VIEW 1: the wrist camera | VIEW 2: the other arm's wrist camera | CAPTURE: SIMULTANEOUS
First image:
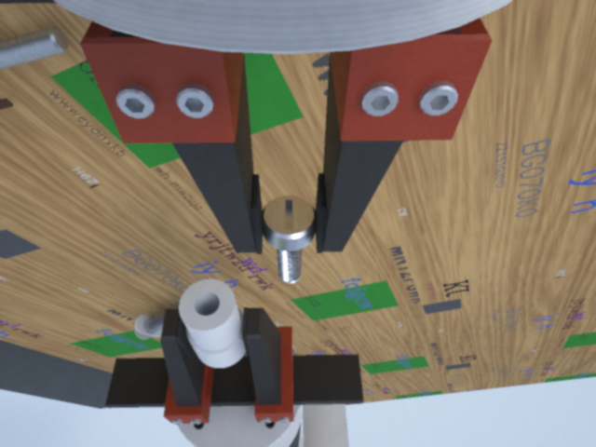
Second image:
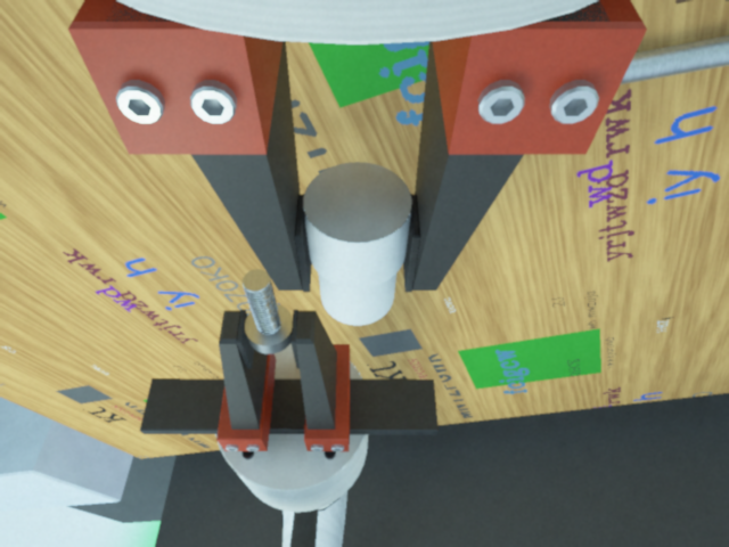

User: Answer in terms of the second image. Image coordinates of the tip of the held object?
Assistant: (256, 280)
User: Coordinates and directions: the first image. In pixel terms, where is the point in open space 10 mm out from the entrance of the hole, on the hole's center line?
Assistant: (201, 290)
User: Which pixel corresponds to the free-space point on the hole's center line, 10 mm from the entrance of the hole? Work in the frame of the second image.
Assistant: (357, 312)
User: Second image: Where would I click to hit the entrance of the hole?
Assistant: (357, 293)
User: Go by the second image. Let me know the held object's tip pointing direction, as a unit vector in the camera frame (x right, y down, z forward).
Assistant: [0.01, -0.55, -0.83]
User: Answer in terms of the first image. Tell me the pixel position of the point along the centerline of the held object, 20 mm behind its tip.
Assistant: (289, 239)
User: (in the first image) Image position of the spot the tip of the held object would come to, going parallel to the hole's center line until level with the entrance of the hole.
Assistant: (289, 281)
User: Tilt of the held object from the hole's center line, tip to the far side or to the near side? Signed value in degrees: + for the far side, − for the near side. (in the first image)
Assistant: -1
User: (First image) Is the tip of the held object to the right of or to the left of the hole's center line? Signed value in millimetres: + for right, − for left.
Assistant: 28.8
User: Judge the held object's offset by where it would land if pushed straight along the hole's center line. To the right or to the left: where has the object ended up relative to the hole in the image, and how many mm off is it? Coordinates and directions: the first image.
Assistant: To the right, 28.8 mm
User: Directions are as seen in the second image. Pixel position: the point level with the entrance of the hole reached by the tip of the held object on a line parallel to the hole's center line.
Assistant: (252, 268)
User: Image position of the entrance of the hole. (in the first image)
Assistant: (207, 303)
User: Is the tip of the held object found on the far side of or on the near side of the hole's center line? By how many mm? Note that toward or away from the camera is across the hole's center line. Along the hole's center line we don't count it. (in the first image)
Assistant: 1.5 mm to the far side
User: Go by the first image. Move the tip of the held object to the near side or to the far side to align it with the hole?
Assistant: near side
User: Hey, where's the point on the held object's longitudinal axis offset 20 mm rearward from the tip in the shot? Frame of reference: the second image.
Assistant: (266, 315)
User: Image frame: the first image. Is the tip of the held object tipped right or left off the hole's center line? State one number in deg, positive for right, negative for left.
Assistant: -1
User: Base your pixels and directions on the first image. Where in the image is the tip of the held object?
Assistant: (289, 273)
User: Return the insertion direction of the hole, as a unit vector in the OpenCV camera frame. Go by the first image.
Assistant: [0.01, 0.58, 0.81]
